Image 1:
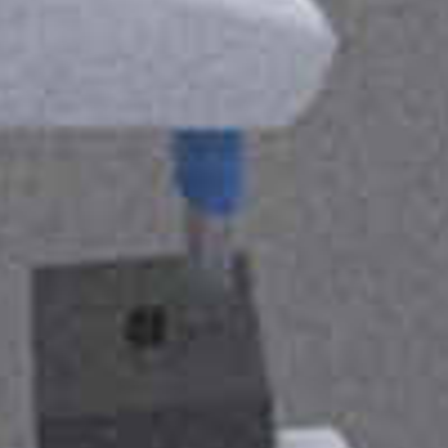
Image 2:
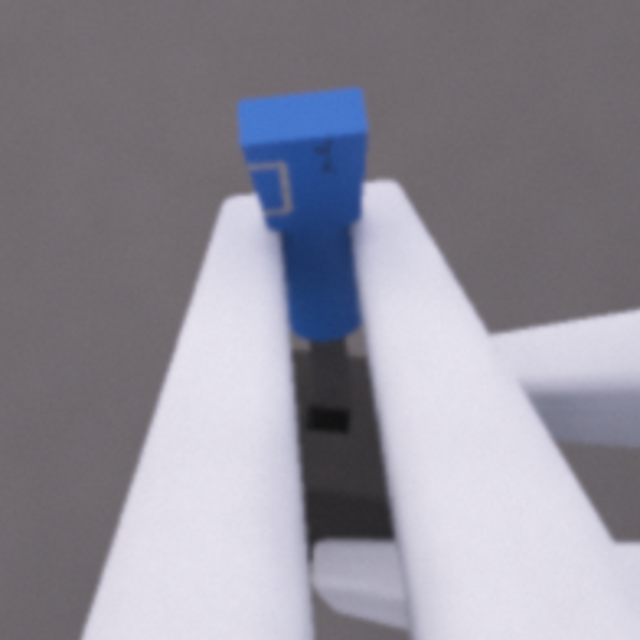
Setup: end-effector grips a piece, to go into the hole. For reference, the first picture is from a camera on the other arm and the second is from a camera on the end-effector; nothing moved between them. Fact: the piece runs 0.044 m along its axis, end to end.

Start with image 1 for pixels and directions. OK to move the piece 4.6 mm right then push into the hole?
Not yet. That move goes the wrong way. Tilt the piece's tail end 3° left, pivoting on its tip. Roll it 13° clockwise, as seen from its tail end. Move the piece 4.6 mm left. Then slide it straight in.

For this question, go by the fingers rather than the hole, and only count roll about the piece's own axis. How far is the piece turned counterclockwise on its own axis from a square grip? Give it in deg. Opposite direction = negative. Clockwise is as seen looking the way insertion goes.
0

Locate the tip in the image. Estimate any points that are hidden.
(209, 315)

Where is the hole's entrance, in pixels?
(145, 325)

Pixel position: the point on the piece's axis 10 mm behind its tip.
(208, 197)

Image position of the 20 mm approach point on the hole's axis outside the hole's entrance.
(122, 80)

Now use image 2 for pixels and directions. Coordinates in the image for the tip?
(332, 378)

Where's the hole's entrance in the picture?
(328, 418)

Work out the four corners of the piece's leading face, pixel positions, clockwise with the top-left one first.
(313, 371), (348, 367), (350, 386), (315, 389)

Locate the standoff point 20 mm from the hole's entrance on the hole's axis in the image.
(314, 322)

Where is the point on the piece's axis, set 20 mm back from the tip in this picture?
(319, 271)

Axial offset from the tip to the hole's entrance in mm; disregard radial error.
0.2 mm

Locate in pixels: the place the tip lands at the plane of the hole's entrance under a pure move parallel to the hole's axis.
(332, 379)

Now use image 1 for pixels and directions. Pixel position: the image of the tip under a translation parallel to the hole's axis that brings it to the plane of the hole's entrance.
(209, 318)
